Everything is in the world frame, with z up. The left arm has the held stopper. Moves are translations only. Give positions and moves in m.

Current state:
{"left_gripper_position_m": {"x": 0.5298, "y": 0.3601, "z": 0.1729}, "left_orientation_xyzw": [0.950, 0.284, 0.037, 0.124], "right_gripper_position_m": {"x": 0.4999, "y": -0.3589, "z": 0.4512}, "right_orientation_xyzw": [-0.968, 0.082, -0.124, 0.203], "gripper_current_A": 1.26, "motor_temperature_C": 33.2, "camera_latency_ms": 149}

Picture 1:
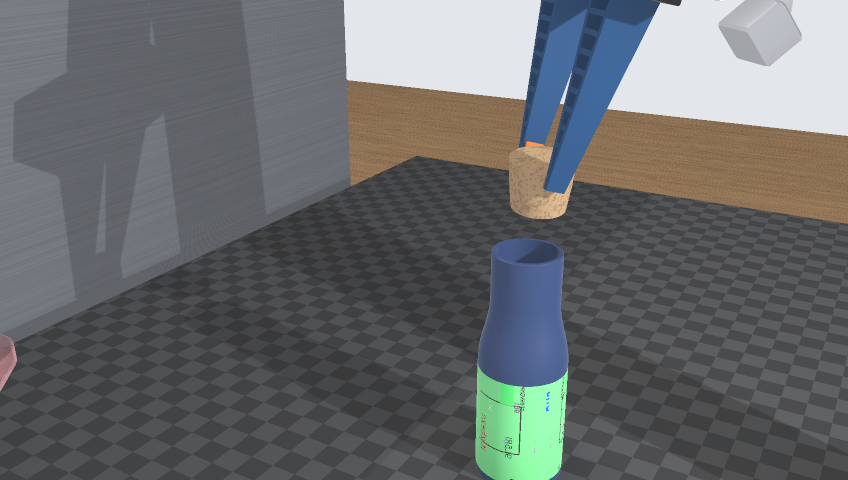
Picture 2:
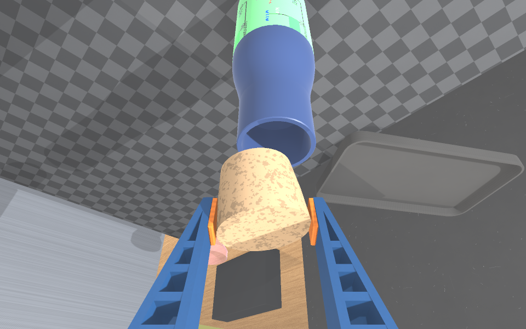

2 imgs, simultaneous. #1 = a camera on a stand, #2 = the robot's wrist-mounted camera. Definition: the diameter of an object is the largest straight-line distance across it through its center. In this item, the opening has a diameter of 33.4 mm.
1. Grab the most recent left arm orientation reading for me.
[0.950, 0.284, 0.037, 0.124]

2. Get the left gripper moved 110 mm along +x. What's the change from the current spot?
{"x": 0.1100, "y": 0.0000, "z": 0.0000}
